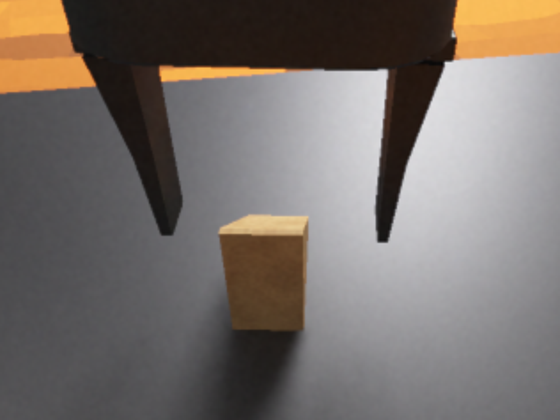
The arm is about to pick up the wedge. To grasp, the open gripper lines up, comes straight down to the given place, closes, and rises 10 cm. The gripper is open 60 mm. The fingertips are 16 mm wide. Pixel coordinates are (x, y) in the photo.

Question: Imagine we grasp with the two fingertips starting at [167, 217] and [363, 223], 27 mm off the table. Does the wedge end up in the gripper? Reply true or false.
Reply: true
